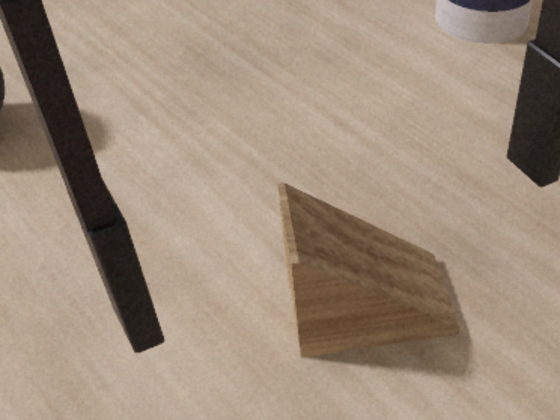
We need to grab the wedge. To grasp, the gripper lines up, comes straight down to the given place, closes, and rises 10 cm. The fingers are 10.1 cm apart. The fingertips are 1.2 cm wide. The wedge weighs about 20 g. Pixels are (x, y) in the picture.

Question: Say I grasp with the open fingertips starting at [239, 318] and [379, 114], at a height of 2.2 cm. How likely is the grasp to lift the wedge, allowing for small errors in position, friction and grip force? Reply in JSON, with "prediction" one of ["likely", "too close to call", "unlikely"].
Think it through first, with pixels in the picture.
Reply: Way in: clear.
The fingers overlap it by 1.7 cm from their tips.
They meet a corner or a slope.
That's too steep for friction to hold.
Answer: {"prediction": "unlikely"}
